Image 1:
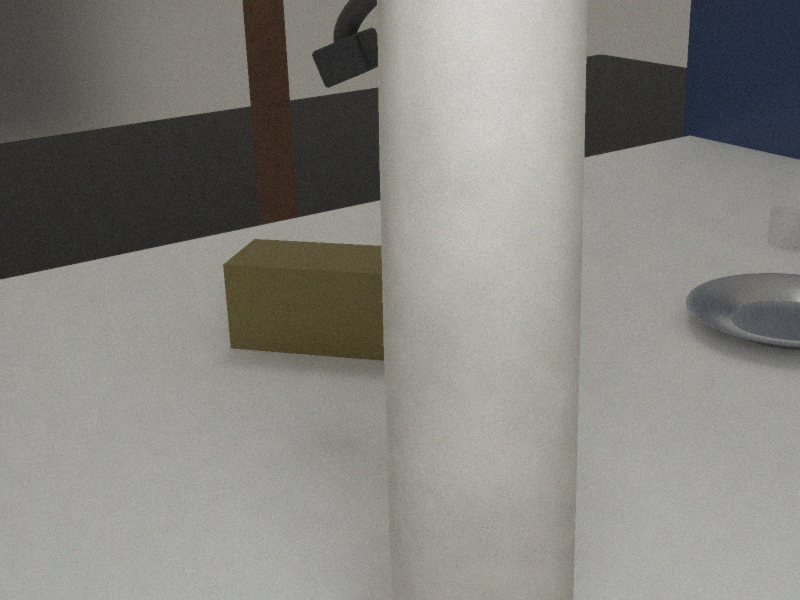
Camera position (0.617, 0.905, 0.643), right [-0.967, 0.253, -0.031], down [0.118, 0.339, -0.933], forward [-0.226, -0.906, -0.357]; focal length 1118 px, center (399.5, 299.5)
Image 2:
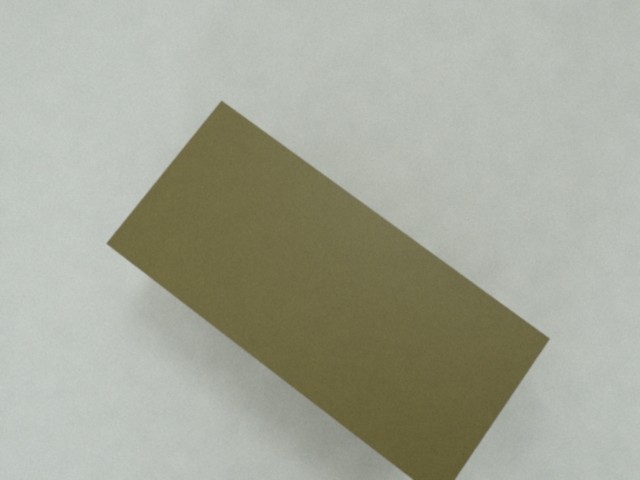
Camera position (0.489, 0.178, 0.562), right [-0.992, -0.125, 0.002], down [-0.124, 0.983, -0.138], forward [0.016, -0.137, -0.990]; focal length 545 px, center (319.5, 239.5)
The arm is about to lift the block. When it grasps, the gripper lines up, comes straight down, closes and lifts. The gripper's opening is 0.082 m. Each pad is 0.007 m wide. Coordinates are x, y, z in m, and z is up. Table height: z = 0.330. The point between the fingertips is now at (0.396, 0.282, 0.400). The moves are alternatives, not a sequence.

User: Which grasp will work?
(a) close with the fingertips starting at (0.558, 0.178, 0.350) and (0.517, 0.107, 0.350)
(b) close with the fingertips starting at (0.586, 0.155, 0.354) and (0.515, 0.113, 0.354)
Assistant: (a)

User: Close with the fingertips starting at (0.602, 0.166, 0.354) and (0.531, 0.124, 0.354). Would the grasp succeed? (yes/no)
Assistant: no

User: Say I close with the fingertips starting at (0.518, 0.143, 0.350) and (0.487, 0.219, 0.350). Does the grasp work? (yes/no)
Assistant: no

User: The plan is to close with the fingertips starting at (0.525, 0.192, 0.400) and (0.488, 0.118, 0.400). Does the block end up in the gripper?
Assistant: No.
